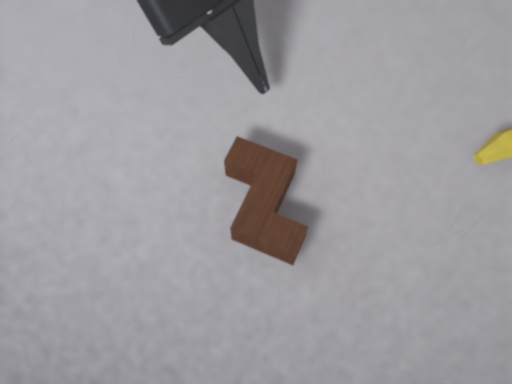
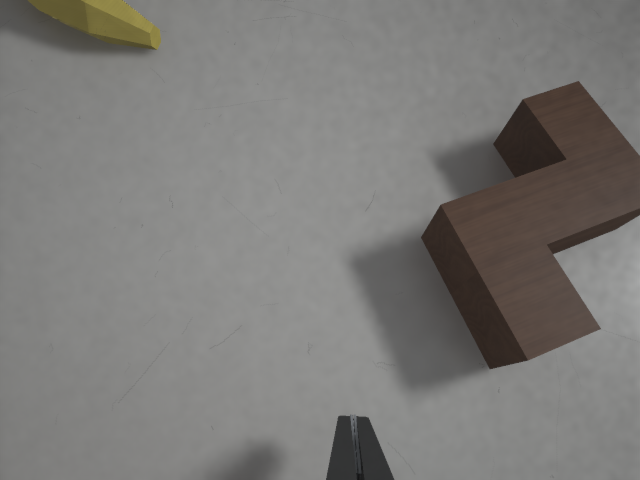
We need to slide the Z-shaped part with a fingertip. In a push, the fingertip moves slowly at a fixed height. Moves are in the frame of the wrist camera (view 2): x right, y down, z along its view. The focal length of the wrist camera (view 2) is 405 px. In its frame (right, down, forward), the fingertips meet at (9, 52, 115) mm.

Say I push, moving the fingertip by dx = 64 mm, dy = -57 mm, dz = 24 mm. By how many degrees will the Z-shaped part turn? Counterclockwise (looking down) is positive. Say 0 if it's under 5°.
0
